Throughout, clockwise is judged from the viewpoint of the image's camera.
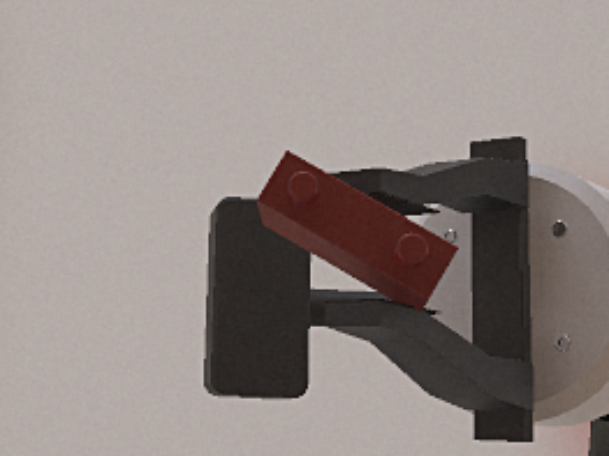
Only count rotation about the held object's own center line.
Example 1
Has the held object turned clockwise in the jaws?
Yes
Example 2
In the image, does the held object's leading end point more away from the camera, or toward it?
Toward
